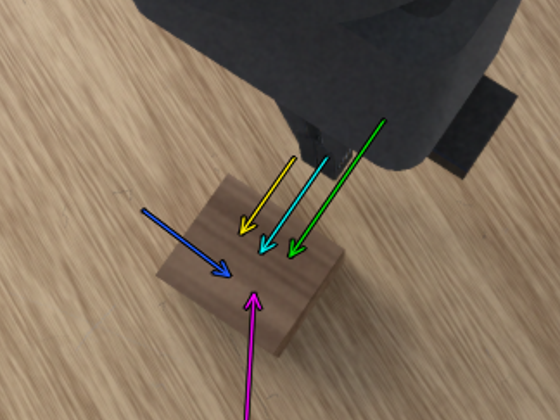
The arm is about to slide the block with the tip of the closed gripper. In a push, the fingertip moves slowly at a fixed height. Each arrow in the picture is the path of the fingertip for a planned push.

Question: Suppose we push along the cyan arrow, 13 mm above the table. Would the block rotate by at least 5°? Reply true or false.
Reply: false
